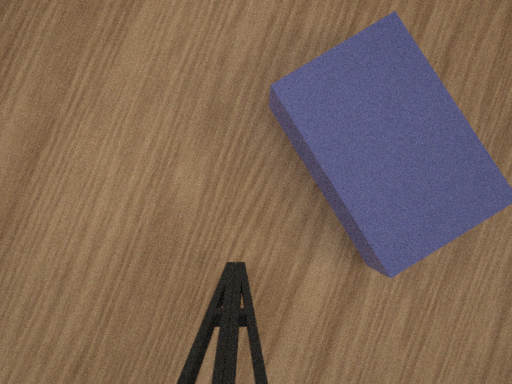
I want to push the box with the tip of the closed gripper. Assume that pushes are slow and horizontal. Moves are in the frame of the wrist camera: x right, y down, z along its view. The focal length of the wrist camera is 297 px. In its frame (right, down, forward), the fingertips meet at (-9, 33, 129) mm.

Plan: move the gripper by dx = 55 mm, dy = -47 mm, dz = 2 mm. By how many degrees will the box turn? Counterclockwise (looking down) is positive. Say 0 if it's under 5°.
0

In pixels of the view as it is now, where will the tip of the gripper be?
(361, 159)

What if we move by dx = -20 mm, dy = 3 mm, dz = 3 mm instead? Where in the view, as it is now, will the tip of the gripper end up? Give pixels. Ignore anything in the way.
(192, 271)
